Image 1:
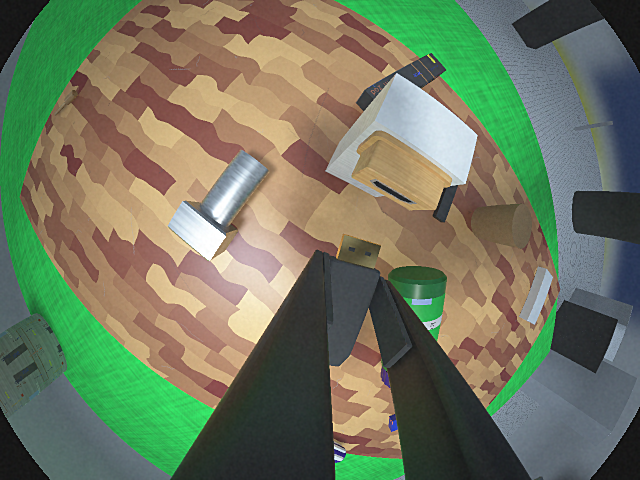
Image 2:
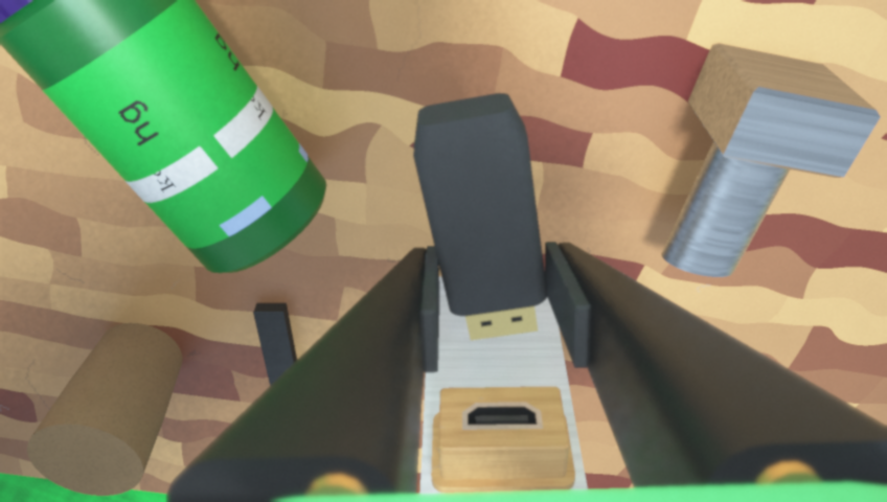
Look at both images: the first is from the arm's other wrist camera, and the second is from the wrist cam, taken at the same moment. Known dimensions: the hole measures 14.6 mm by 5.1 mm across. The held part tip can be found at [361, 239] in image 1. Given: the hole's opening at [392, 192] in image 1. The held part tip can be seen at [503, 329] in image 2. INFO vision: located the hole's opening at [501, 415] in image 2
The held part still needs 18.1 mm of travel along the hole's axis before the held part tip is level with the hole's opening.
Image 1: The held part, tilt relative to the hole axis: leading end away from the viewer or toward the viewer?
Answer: toward
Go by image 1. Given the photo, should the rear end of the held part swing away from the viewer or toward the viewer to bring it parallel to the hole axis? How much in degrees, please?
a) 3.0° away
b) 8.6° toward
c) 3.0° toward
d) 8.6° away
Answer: c
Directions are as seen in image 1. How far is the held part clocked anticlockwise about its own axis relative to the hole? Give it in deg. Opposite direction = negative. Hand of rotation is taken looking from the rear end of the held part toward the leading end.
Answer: 1.2
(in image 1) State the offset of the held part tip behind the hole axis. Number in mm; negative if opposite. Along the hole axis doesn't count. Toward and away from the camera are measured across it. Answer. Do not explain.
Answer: 6.7
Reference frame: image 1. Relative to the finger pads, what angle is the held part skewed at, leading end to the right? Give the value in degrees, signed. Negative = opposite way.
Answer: -8.4
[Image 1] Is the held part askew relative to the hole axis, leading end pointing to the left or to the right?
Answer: left
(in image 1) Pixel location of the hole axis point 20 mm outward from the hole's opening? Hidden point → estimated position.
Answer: [368, 247]
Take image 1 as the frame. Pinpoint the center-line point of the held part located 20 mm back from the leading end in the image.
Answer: [344, 292]
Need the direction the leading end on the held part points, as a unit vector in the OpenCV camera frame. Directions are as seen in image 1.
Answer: [0.28, -0.96, -0.07]
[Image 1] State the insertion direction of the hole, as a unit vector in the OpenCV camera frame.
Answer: [0.42, -0.91, -0.04]
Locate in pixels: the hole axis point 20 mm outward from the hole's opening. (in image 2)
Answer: [503, 347]
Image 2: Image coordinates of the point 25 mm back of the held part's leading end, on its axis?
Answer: [485, 231]
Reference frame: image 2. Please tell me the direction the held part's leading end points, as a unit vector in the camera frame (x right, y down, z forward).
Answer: [0.18, 0.80, 0.57]
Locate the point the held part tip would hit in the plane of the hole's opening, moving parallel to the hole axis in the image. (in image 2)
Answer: [502, 389]
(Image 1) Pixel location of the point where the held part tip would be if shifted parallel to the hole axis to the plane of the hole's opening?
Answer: [381, 193]
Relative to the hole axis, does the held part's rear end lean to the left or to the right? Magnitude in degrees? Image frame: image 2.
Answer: 8.4° left
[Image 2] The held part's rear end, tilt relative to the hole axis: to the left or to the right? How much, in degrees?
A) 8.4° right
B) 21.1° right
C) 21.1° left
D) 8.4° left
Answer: D
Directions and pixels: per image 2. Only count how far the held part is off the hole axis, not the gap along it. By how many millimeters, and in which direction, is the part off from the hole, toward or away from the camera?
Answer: 7.4 mm away from the camera
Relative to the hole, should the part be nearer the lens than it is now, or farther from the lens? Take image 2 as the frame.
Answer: Nearer
